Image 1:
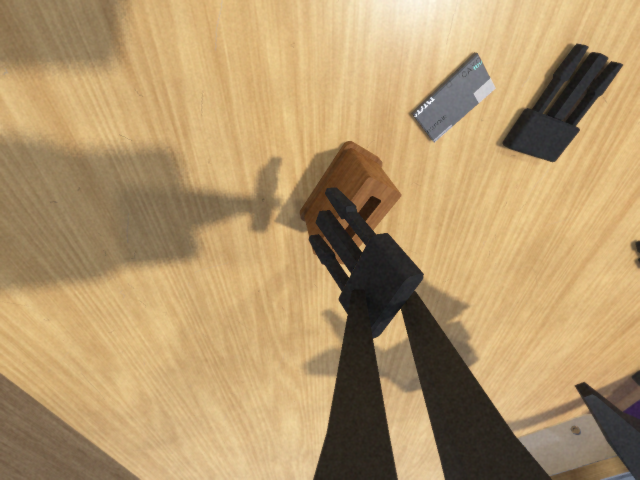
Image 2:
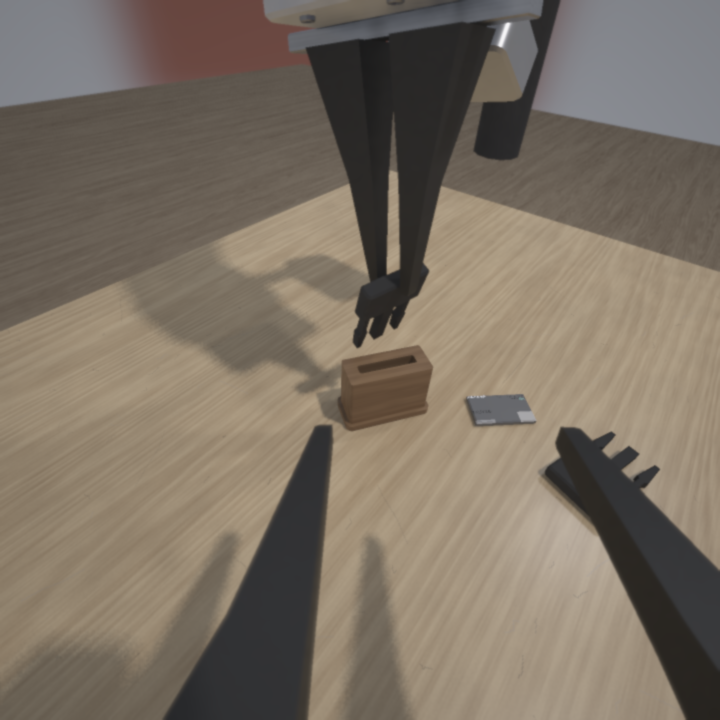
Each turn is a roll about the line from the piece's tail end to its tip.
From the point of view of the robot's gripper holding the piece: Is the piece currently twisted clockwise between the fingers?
yes
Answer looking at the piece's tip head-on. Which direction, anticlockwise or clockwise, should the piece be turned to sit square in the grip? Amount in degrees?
clockwise, 19 degrees
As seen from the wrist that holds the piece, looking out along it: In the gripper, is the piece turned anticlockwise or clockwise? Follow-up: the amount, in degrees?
clockwise, 19 degrees
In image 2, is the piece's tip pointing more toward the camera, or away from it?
away
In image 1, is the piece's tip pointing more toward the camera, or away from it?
away
